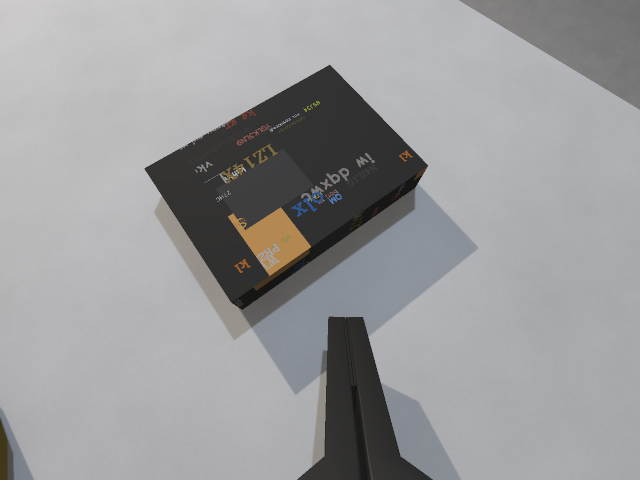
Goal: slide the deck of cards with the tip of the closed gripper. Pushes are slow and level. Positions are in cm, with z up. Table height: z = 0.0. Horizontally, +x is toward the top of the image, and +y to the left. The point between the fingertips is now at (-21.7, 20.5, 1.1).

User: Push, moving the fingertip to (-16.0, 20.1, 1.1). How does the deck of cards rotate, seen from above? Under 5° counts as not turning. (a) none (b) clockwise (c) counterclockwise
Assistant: c

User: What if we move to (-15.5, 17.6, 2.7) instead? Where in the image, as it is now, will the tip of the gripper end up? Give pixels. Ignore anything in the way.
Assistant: (422, 156)
